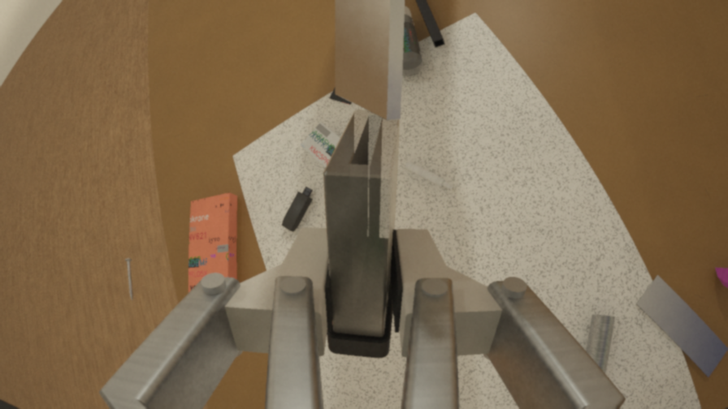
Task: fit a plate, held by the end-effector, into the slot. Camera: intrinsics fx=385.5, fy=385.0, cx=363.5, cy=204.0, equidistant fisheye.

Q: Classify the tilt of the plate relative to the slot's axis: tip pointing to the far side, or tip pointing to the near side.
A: Near side
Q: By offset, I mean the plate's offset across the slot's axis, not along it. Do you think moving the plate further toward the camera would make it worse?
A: No
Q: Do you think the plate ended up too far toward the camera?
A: No
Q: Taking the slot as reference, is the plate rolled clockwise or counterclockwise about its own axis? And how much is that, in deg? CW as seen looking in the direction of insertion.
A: Counterclockwise, 30 degrees
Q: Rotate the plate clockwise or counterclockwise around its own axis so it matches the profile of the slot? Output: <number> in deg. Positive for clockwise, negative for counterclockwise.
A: 30
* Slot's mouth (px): (369, 135)
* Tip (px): (363, 105)
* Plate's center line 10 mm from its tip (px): (363, 56)
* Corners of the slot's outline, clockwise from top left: (368, 114), (382, 114), (369, 164), (350, 163)
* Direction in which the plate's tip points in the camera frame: [-0.01, 0.89, 0.45]
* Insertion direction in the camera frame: [0.00, 0.86, 0.51]
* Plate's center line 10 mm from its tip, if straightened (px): (363, 57)
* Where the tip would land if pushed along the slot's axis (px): (362, 128)
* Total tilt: 4 degrees
